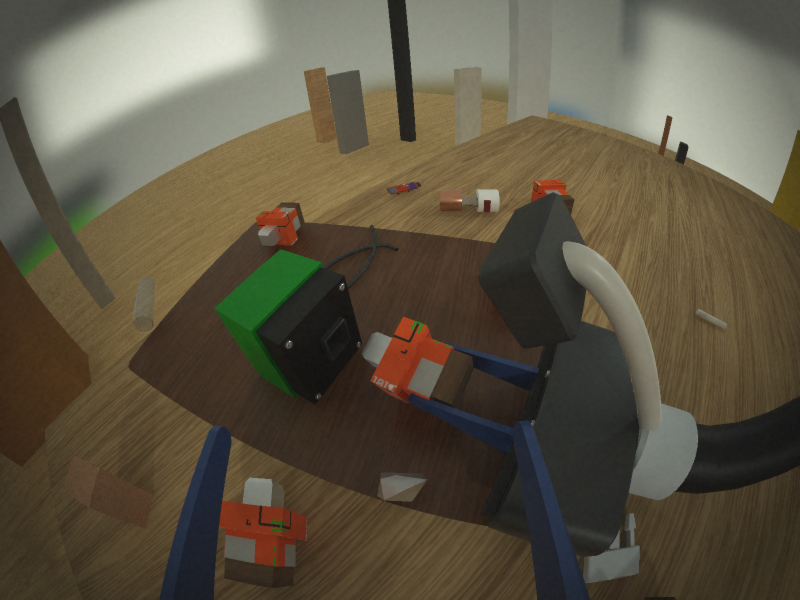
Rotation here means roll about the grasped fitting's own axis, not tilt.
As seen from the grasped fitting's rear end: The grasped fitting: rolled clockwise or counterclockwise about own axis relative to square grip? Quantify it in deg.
counterclockwise, 19°

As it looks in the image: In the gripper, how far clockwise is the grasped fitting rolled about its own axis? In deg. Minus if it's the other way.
-19

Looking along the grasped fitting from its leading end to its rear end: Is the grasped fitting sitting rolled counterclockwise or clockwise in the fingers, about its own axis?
clockwise

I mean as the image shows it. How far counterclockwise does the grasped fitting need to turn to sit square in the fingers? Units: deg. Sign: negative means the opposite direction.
-19
